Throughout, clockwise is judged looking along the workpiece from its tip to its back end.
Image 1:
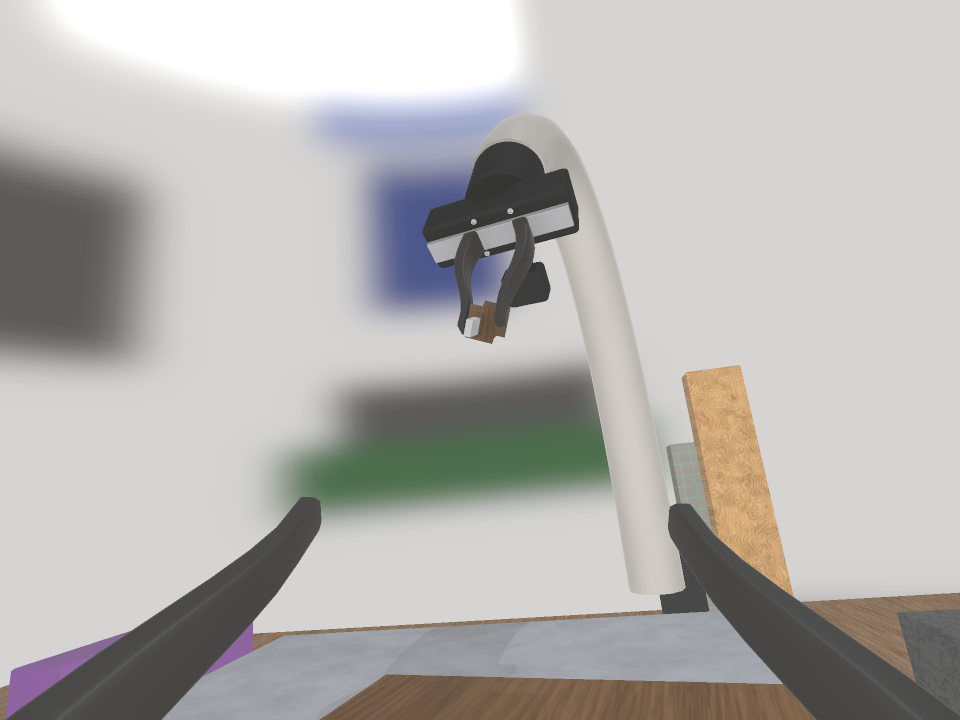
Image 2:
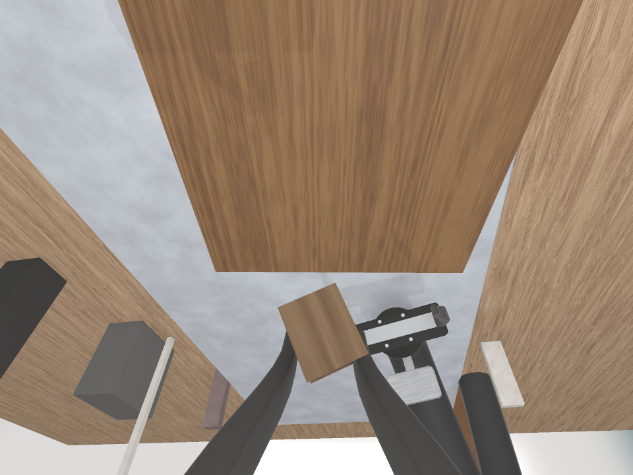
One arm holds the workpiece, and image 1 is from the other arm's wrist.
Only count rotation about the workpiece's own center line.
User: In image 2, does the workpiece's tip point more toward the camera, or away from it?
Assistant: away

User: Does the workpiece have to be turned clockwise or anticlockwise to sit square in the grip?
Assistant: anticlockwise

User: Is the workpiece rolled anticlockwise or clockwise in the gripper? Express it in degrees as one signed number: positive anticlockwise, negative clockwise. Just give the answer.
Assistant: -25
